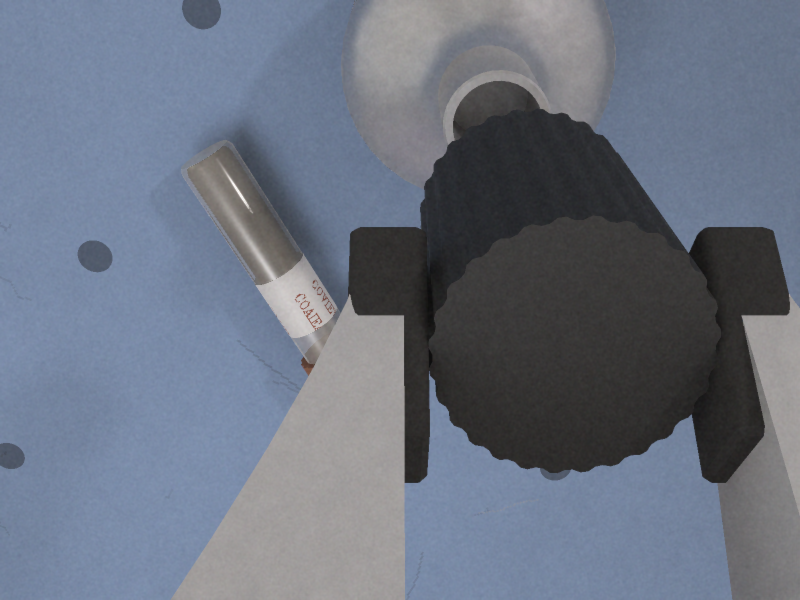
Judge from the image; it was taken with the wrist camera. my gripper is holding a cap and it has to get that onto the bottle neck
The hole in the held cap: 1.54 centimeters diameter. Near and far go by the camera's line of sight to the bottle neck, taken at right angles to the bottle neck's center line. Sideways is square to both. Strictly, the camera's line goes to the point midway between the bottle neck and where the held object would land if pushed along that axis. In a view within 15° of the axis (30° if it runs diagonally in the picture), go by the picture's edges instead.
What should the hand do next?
It's lined up and straight, so push it straight on.

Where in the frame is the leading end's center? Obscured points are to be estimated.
(526, 213)

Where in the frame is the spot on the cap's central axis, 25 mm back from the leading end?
(567, 333)

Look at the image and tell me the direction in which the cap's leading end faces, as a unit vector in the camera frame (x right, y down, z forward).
[0.00, -0.43, 0.90]

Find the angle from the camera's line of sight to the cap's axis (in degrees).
22°

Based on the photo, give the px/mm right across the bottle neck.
8.2

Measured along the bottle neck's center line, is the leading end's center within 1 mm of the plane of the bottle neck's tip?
no

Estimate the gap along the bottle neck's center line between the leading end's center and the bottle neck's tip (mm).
30.1 mm

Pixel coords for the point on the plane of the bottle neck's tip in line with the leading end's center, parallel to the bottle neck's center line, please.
(497, 129)

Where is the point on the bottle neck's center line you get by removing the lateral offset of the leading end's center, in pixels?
(526, 208)
